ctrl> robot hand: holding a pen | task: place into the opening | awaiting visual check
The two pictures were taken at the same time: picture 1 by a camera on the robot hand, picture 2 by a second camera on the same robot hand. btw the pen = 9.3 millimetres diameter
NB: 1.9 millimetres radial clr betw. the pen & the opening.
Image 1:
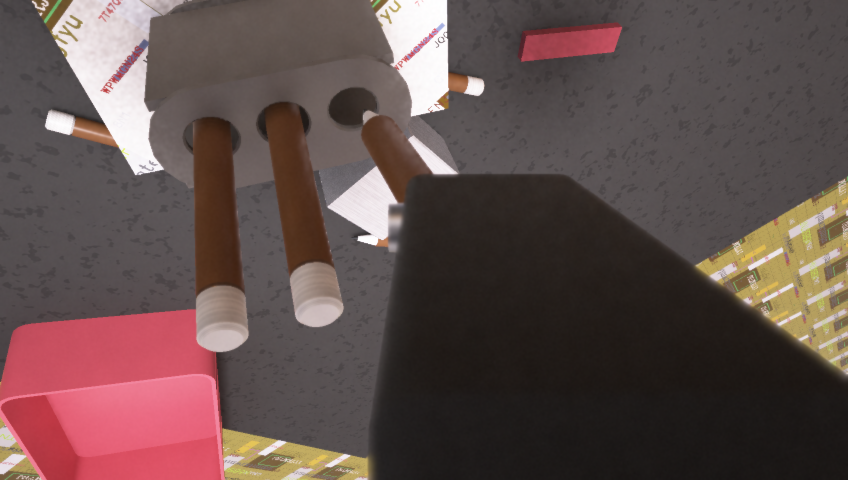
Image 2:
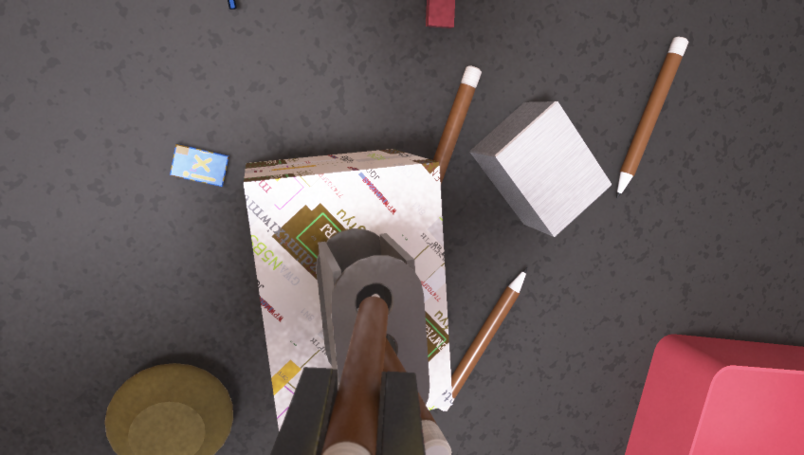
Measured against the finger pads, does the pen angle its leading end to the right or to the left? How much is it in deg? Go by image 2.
0°
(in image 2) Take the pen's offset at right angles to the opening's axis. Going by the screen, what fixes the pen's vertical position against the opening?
Bring it lower
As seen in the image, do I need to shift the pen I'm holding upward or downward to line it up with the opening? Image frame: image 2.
downward
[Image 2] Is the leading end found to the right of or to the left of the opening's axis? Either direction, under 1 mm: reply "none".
none
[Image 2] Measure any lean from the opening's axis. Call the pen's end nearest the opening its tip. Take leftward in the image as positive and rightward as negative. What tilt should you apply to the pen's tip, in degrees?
15°
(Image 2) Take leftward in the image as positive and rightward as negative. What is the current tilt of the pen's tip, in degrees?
-15°
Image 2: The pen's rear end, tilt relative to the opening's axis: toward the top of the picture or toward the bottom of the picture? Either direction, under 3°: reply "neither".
neither
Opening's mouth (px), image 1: (353, 109)
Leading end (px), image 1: (364, 110)
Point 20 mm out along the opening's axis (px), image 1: (369, 157)
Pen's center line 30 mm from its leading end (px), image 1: (393, 154)
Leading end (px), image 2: (376, 294)
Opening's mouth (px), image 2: (374, 302)
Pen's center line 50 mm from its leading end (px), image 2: (366, 353)
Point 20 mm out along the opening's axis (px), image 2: (388, 324)
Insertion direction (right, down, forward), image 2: [-0.26, -0.21, 0.94]
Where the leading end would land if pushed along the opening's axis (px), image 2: (376, 293)
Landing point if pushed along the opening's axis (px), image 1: (364, 109)
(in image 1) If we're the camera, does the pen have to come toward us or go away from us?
toward us
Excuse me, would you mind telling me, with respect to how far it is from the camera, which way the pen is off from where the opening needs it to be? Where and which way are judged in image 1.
Too far from the camera
